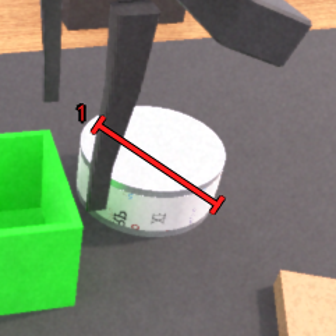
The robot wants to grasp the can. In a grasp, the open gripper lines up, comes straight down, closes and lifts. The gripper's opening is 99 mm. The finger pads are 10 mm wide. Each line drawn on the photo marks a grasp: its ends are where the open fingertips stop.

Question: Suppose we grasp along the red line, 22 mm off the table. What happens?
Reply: It's held firmly, and lifts cleanly.
